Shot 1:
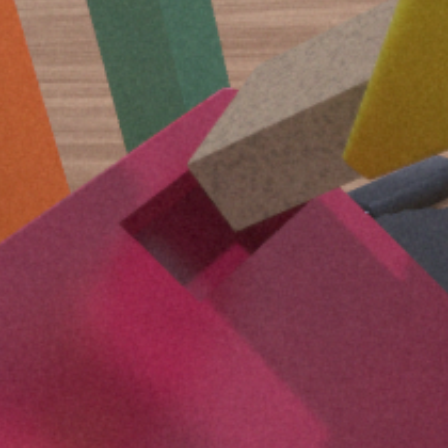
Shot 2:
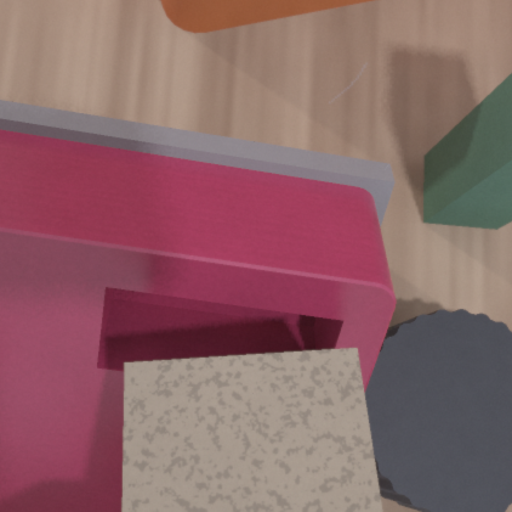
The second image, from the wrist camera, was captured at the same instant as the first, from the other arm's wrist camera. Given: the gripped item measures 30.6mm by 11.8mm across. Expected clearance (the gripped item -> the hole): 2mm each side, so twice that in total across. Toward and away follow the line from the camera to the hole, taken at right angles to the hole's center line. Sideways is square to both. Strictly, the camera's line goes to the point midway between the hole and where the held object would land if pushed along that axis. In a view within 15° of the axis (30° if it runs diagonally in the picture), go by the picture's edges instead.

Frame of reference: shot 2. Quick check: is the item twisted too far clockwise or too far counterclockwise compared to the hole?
counterclockwise
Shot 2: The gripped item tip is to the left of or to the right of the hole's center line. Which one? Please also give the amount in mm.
3.6 mm right
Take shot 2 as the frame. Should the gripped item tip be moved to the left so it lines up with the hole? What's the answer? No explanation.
yes
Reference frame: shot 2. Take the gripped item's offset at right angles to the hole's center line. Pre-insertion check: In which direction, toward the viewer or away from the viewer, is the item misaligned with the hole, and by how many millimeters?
Toward the viewer, 3.5 mm
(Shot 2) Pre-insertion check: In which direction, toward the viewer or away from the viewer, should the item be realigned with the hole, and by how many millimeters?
Away from the viewer, 3.5 mm
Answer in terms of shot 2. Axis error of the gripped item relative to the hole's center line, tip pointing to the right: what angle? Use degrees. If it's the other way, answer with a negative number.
-5
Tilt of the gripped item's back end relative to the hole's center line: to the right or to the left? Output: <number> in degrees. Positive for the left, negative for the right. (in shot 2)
-5
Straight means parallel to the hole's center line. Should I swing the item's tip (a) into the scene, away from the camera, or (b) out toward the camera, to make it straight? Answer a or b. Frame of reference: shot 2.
a
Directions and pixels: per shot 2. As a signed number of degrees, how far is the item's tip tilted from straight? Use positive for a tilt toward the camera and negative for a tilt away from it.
+21°
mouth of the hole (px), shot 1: (223, 209)
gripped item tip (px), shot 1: (246, 144)
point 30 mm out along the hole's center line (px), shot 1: (330, 85)
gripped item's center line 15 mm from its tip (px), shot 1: (328, 106)
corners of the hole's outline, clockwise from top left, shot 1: (118, 223), (244, 127), (315, 196), (199, 302)
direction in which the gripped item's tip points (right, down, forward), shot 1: [-0.83, 0.32, 0.46]
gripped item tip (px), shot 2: (242, 374)
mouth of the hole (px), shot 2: (217, 344)
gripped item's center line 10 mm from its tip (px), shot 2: (247, 445)
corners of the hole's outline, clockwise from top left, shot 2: (105, 286), (343, 320), (319, 397), (96, 368)
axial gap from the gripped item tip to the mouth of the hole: 9.6 mm
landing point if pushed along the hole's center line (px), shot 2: (243, 327)
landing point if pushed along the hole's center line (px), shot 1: (215, 181)
